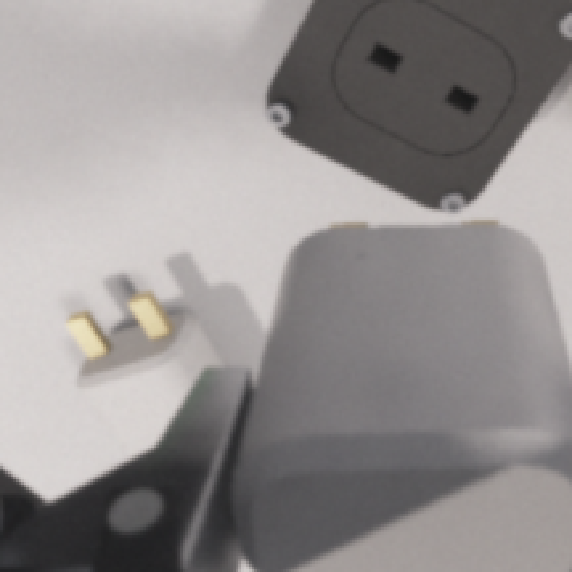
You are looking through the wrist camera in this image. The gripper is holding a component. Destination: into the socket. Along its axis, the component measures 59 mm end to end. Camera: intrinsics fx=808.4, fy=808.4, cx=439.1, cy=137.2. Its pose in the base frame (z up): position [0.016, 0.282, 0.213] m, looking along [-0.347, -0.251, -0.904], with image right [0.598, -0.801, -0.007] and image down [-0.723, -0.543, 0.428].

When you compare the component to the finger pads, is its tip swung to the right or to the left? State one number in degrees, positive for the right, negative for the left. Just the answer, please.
-2
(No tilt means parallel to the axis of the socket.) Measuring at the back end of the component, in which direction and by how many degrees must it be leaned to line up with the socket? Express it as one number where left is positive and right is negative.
+2°
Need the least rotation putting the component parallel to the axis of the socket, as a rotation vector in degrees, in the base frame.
[-3, 0, 0]
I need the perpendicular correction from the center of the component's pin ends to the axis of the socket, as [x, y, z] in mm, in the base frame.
[-0.4, -0.2, 0.0]
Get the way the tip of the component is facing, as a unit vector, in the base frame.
[-0.01, 0.05, -1.00]
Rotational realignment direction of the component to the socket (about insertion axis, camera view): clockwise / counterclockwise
clockwise
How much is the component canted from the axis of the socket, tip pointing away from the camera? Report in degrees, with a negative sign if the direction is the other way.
-1
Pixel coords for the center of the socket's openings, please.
[424, 79]
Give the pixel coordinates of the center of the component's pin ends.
[414, 230]
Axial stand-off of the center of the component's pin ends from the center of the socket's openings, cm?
7.15 cm
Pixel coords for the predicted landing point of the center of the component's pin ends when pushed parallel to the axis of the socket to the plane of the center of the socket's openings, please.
[424, 77]
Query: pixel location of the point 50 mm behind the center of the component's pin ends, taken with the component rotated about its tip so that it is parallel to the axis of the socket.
[398, 464]
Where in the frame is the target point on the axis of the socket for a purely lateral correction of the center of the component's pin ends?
[413, 232]
